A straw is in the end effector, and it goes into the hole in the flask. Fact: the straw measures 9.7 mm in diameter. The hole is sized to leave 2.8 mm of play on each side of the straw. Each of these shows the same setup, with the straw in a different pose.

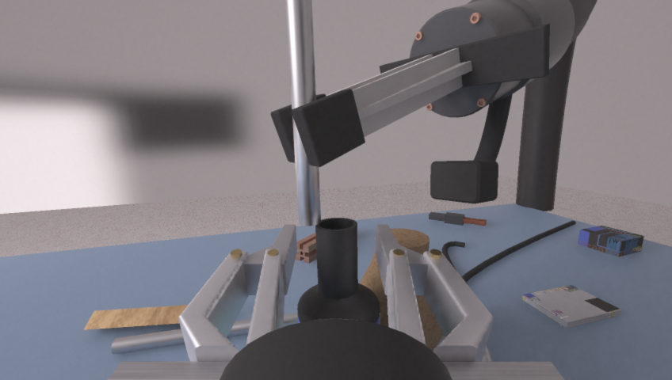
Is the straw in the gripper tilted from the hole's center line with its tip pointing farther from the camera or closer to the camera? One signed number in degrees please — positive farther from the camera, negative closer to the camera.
+1
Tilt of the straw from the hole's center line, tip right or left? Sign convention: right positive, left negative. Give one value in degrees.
0
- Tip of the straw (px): [309, 222]
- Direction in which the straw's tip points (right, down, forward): [0.03, 0.98, 0.22]
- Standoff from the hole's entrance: 2.1 mm

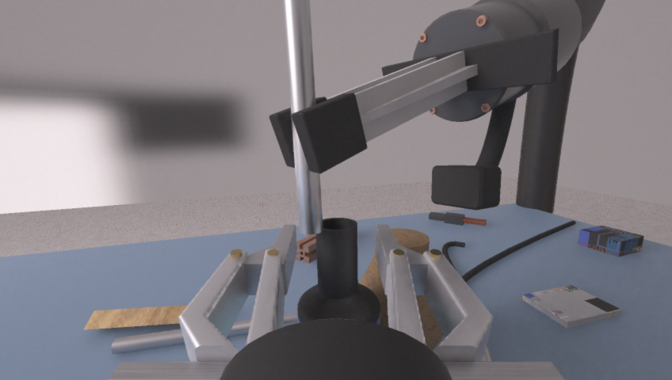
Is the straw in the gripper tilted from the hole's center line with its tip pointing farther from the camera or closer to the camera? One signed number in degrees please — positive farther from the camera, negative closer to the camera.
-2
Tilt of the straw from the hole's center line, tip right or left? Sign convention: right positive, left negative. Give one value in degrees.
+1
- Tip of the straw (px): [311, 230]
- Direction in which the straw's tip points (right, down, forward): [0.05, 0.98, 0.17]
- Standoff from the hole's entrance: 0.3 mm

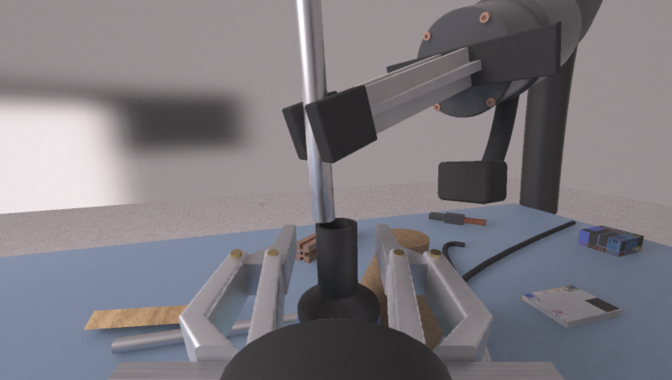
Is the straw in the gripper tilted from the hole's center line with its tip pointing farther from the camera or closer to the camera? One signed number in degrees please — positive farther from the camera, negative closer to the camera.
+1
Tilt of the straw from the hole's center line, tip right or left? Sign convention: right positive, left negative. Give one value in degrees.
+2
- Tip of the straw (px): [324, 219]
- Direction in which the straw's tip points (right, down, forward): [0.06, 0.97, 0.22]
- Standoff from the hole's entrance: 3.5 mm

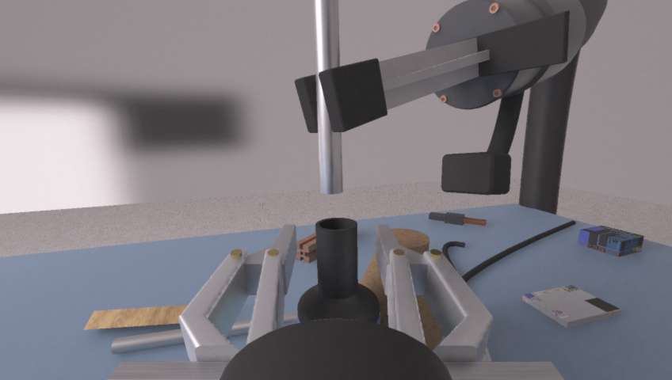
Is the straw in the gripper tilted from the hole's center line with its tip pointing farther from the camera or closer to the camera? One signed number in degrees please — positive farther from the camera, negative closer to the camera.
0
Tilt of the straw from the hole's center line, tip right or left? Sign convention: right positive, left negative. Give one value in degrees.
0
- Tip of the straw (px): [331, 191]
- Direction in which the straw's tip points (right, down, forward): [0.03, 0.98, 0.20]
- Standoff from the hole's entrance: 14.7 mm

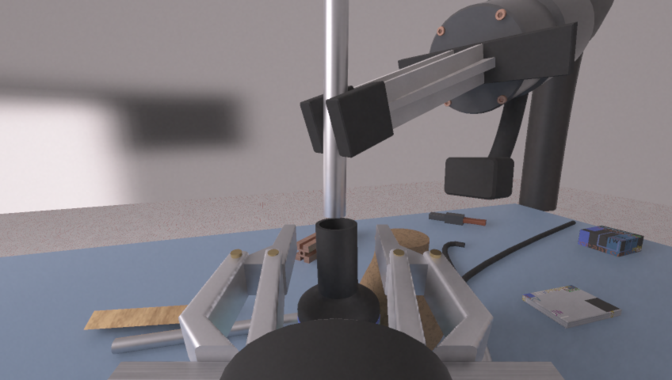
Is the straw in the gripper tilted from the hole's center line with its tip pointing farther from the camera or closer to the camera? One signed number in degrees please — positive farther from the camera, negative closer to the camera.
-4
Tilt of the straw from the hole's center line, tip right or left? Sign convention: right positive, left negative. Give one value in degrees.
-2
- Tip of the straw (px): [334, 215]
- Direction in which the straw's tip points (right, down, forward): [-0.01, 0.99, 0.14]
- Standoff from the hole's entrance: 5.1 mm

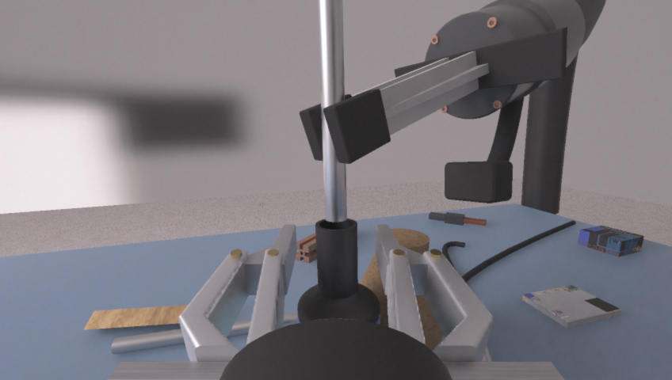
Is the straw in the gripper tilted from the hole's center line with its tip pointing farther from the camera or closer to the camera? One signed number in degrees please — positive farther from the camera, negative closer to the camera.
0
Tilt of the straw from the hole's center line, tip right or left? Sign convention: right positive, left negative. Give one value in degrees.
0
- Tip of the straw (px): [336, 218]
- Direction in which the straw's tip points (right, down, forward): [0.03, 0.98, 0.20]
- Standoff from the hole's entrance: 2.4 mm

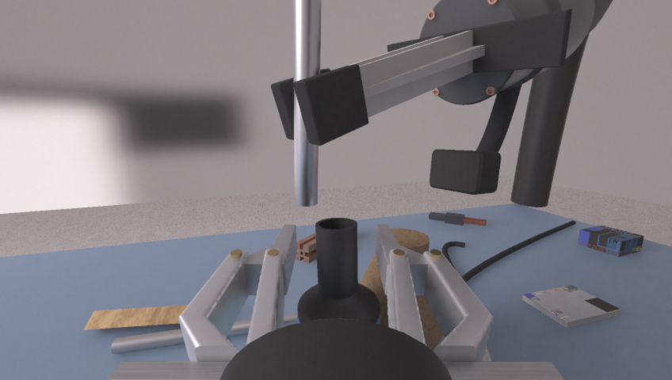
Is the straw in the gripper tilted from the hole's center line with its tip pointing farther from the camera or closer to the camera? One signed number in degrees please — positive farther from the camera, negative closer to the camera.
+5
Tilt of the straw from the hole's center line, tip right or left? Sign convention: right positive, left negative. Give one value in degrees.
-3
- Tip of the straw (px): [306, 202]
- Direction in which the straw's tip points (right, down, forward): [-0.04, 0.96, 0.27]
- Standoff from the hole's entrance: 11.2 mm

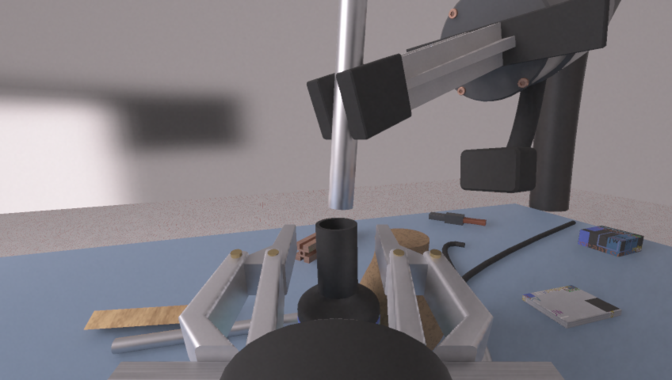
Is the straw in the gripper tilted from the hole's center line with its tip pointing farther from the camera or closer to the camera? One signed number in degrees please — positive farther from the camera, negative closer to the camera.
-1
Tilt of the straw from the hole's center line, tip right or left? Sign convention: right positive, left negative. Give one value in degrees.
-5
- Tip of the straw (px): [340, 206]
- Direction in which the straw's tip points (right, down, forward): [-0.06, 0.98, 0.18]
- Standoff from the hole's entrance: 11.6 mm
